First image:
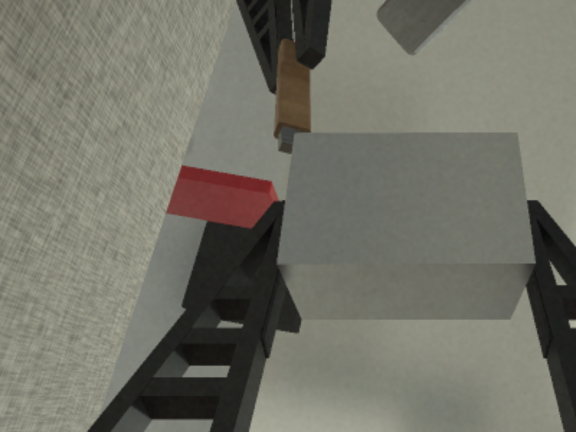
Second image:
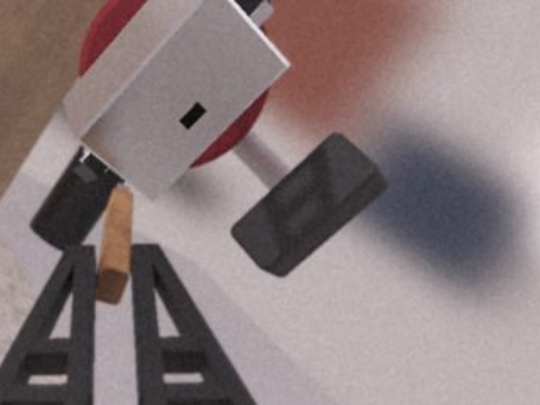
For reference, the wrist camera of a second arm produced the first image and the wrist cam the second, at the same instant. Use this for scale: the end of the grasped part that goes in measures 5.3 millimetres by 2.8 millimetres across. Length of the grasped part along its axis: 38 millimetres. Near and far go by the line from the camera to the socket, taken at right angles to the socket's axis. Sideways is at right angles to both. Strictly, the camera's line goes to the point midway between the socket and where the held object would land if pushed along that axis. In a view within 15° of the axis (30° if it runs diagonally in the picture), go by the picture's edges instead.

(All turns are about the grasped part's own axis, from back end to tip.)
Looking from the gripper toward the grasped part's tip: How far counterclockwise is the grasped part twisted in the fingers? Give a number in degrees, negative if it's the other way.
-18
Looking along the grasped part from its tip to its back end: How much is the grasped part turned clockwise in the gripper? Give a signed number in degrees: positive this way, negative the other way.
-18
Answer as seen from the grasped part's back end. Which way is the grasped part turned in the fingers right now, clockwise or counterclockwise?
clockwise
